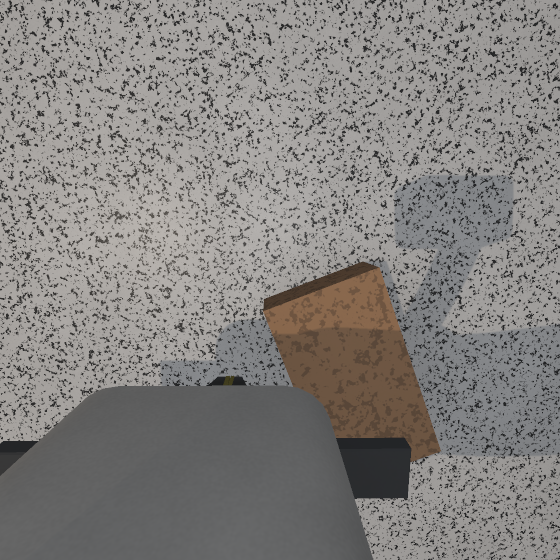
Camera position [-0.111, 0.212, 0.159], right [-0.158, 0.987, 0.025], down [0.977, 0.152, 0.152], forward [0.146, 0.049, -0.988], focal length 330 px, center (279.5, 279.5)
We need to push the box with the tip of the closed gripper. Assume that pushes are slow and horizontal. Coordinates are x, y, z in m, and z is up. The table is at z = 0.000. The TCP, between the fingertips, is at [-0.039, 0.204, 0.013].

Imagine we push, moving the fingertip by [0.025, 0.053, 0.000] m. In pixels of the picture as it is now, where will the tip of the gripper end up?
[331, 442]

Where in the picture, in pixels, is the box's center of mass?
[349, 371]

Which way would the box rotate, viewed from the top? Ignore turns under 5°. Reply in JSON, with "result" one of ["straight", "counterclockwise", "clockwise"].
{"result": "counterclockwise"}

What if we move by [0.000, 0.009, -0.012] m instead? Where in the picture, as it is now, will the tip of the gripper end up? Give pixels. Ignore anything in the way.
[250, 372]

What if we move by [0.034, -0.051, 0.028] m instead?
[79, 474]

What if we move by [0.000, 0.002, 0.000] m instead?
[233, 380]
